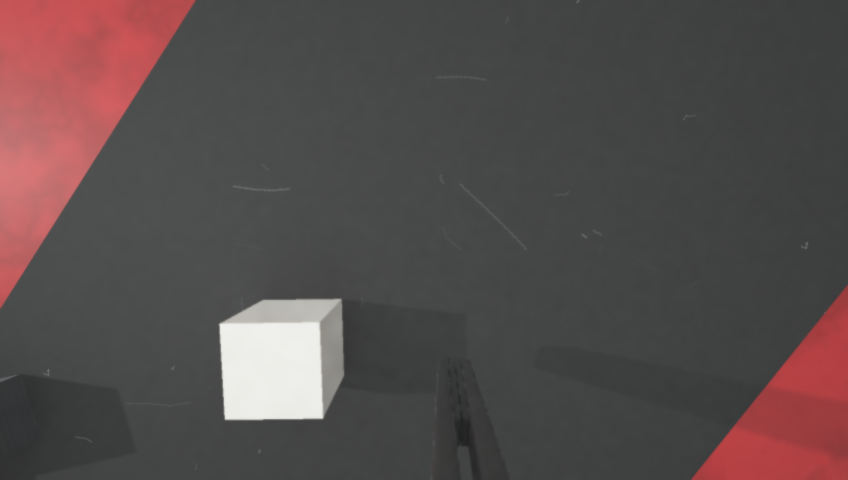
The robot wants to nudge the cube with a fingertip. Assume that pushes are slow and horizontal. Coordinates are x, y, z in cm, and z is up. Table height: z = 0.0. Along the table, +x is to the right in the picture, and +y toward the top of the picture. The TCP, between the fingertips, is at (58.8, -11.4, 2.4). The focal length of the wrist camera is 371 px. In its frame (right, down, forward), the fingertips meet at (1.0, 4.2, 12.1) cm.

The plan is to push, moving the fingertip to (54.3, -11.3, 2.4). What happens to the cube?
It slides along with almost no turn.

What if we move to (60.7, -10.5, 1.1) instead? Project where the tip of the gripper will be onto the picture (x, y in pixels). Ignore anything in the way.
(503, 327)

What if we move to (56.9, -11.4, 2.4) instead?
(395, 369)
